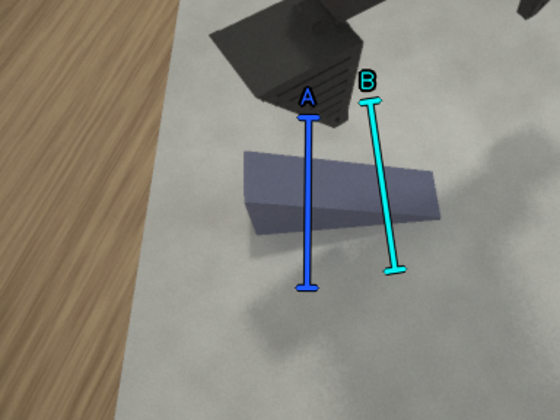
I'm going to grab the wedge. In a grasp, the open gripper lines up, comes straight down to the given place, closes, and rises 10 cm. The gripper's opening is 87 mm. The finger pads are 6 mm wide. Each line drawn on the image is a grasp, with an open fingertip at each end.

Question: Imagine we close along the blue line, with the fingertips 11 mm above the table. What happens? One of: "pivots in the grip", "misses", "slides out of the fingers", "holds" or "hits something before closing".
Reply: holds
